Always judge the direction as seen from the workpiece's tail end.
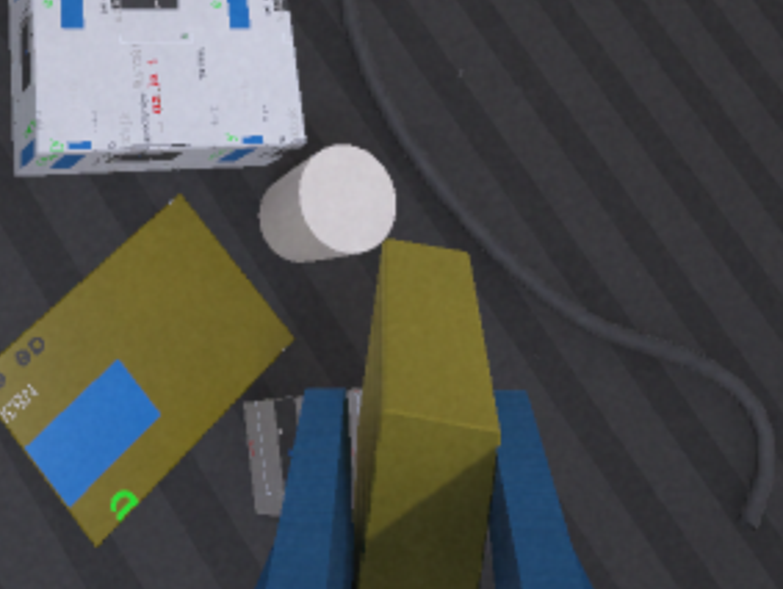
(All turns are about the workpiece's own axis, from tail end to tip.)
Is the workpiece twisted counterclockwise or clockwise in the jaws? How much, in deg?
clockwise, 10 deg
